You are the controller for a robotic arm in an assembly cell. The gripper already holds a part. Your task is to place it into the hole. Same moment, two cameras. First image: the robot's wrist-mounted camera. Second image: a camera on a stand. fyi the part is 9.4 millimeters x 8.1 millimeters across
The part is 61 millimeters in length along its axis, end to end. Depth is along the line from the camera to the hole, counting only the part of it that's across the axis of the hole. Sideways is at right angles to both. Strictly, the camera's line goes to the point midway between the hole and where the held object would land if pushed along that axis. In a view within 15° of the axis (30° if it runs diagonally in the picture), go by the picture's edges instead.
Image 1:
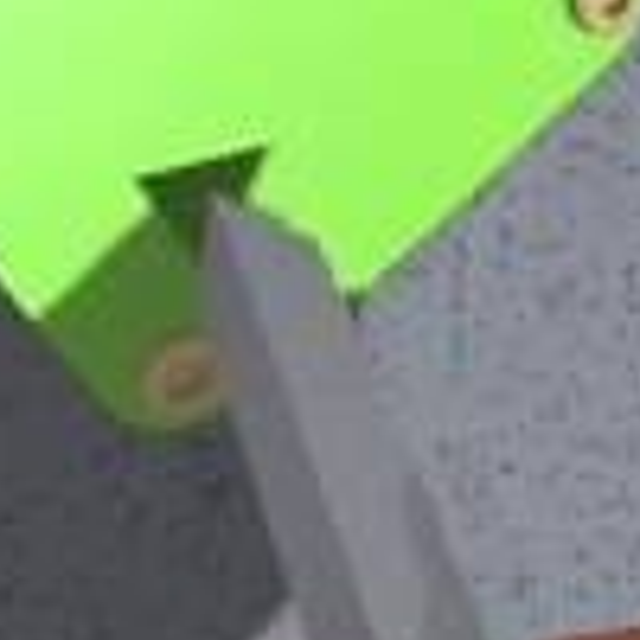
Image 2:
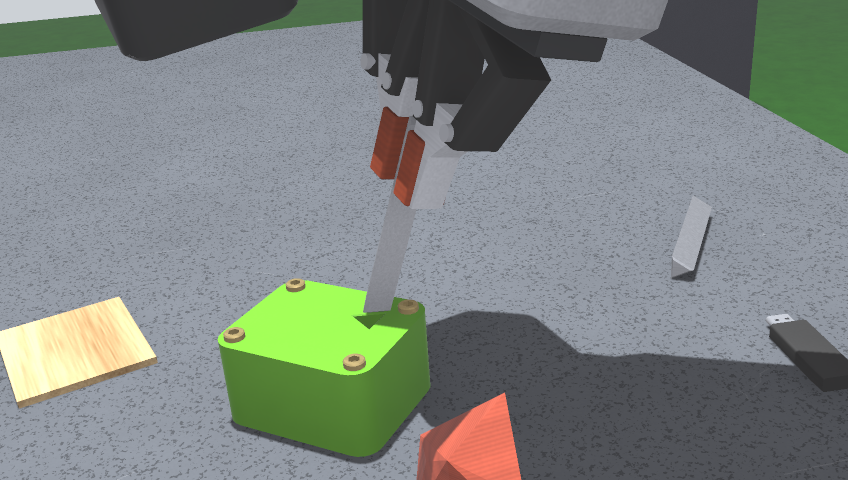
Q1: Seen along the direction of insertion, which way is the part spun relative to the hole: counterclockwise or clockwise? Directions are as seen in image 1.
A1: It's spun clockwise.
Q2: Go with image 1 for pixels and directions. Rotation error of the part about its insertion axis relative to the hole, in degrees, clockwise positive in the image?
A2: +36
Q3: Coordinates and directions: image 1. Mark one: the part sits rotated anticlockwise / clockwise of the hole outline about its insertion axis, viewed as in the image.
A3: clockwise
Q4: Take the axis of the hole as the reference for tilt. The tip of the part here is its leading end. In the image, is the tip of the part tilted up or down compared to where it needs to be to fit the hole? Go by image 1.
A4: up
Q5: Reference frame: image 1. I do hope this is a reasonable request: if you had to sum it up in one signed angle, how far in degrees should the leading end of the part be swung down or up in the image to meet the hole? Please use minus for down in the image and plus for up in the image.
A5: -17°
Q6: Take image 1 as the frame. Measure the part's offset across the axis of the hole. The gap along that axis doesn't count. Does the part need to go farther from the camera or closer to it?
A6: Closer to the camera, by 2.6 mm.
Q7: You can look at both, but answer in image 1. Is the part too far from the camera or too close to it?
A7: Too far from the camera, by 2.6 mm.
